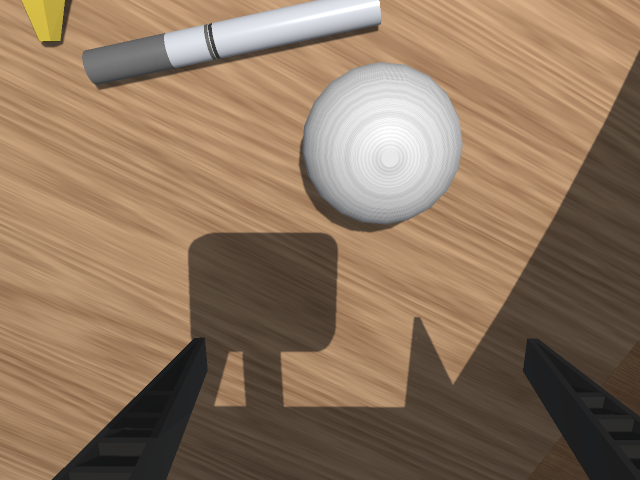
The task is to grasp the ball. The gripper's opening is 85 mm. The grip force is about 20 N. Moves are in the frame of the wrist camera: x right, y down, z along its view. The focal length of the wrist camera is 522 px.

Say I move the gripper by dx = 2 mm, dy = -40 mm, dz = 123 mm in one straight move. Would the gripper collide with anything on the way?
No

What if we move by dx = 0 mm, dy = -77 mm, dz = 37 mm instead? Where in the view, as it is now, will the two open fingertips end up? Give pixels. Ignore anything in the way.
[230, 104] and [481, 103]

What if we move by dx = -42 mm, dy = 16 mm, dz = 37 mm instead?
[107, 378] and [358, 379]

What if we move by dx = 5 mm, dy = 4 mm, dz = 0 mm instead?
[226, 368] and [545, 369]
